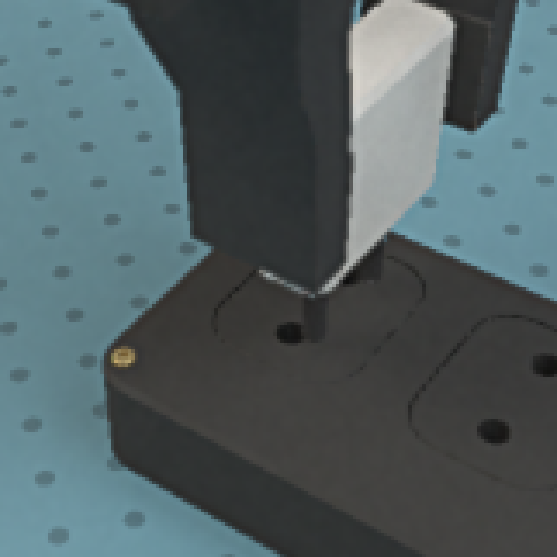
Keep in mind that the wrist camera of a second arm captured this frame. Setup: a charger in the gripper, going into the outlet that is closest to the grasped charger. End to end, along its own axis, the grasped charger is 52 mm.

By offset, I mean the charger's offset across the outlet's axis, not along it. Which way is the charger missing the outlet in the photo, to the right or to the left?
It's missing it to the right.
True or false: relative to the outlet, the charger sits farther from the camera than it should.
False
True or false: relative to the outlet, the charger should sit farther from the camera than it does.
True
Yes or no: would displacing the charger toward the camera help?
No
